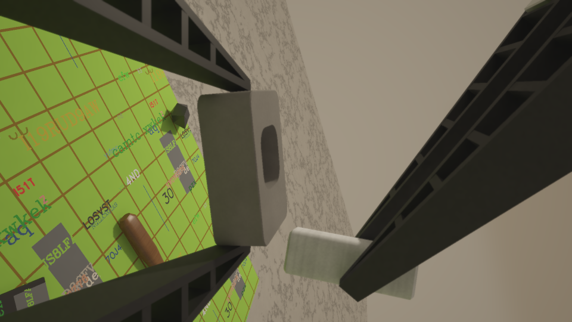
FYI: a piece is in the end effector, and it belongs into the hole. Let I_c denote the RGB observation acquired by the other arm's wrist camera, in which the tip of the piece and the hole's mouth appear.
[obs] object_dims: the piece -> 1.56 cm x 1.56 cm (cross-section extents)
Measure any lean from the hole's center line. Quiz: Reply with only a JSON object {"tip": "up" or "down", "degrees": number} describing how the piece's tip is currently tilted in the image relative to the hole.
{"tip": "up", "degrees": 10}
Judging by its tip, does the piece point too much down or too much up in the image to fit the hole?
up
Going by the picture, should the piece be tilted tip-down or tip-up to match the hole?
tip-down
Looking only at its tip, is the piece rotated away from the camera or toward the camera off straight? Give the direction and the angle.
Toward the camera, 2°
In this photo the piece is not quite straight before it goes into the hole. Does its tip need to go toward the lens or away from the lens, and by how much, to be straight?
Away from the lens, 2°
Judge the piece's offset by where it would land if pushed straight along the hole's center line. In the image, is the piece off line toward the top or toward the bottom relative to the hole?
Toward the bottom
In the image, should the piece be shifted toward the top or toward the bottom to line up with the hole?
Toward the top
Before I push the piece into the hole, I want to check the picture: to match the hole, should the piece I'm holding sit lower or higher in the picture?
higher
